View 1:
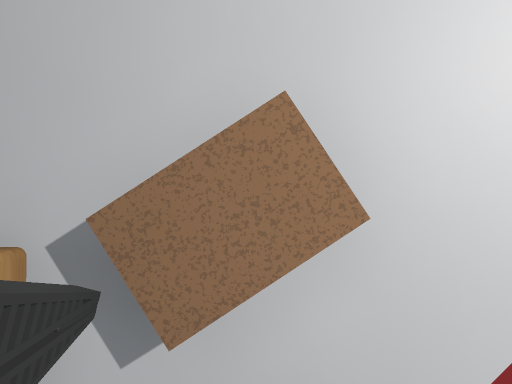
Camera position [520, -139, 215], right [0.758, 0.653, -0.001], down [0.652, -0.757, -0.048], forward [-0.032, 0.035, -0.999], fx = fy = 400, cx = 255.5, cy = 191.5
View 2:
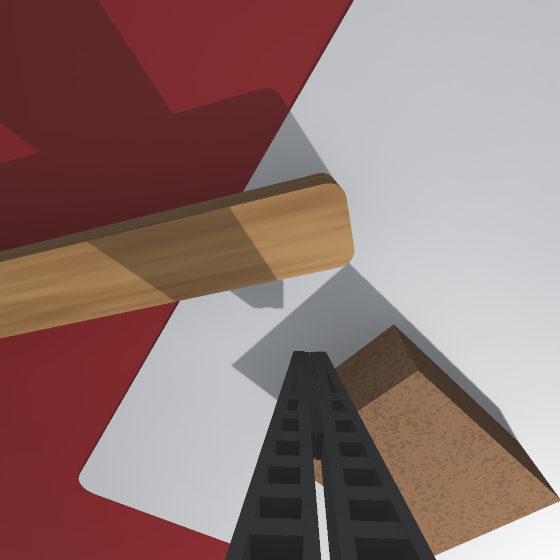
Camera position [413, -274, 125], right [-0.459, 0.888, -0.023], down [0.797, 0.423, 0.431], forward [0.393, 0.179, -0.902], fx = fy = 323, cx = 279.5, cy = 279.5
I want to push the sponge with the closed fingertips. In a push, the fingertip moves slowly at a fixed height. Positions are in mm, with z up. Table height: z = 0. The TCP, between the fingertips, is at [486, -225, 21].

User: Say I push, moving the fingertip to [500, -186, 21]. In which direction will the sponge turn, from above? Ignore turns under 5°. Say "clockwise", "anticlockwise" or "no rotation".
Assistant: no rotation
